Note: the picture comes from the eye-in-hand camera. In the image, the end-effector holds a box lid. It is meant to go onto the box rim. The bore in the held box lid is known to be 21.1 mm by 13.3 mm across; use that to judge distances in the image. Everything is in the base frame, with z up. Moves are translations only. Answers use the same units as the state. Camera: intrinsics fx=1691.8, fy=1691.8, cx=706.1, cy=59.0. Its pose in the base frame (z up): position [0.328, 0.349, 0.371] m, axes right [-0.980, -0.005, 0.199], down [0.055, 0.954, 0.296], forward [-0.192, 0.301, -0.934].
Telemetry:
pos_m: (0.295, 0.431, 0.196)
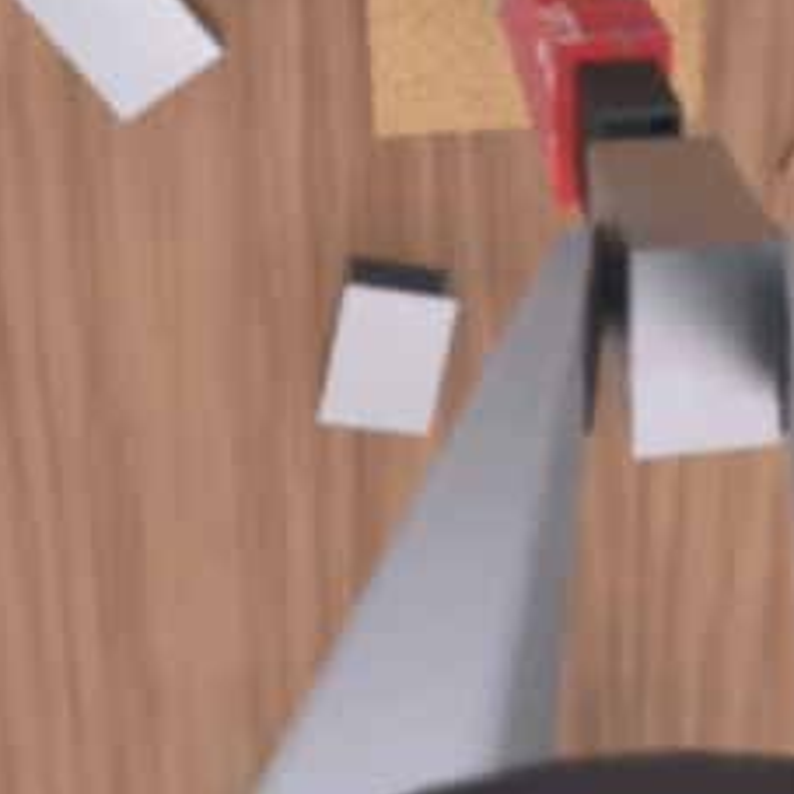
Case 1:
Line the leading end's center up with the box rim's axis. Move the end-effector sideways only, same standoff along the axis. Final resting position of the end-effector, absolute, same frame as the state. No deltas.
(0.293, 0.432, 0.196)

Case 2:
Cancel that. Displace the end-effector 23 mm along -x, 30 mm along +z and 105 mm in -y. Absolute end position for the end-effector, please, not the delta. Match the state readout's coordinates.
(0.272, 0.326, 0.226)
